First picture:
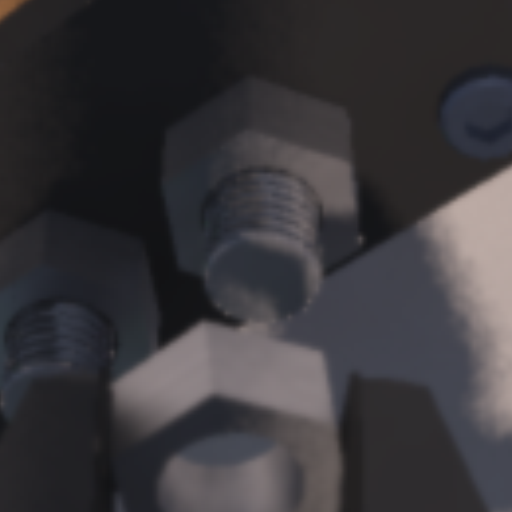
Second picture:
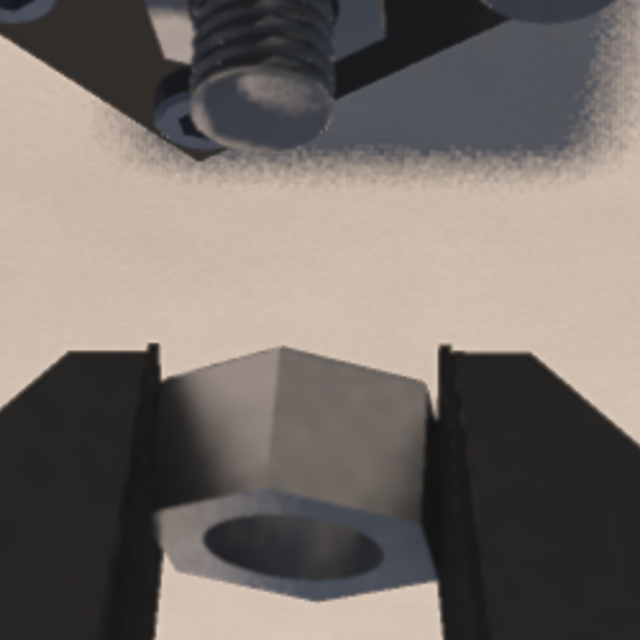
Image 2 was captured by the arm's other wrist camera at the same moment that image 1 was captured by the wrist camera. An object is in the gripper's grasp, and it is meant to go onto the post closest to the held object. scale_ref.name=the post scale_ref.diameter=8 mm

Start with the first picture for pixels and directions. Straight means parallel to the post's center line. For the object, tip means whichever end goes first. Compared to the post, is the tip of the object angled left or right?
Left.
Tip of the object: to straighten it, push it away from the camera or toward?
Toward
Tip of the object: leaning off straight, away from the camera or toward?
Away
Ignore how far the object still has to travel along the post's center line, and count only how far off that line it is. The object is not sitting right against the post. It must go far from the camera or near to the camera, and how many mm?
Far from the camera, by 2 mm.
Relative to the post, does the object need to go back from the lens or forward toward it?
Back from the lens, 2 mm.
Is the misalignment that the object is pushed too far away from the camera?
No
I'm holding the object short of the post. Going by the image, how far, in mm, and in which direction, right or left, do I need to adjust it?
2 mm, right
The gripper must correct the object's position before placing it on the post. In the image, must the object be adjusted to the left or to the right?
To the right
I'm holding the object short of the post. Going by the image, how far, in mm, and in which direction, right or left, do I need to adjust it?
2 mm, right
